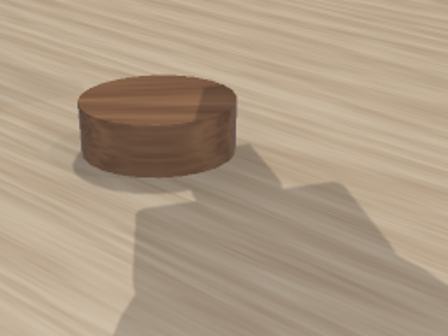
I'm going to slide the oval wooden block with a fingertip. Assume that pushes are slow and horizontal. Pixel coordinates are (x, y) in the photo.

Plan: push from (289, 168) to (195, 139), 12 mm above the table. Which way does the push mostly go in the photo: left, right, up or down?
left

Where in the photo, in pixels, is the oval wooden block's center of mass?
(157, 124)

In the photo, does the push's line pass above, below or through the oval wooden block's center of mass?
Through it

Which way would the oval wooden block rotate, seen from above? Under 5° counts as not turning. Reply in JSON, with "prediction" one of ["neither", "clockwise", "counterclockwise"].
{"prediction": "neither"}
